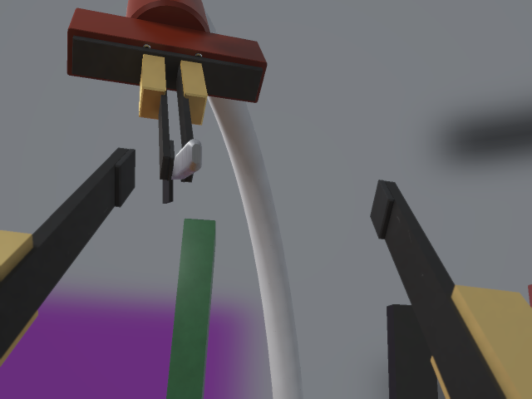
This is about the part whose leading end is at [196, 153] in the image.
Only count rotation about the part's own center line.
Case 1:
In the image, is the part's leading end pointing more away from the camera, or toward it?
toward
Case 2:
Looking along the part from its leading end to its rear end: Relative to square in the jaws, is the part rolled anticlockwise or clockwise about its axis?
anticlockwise
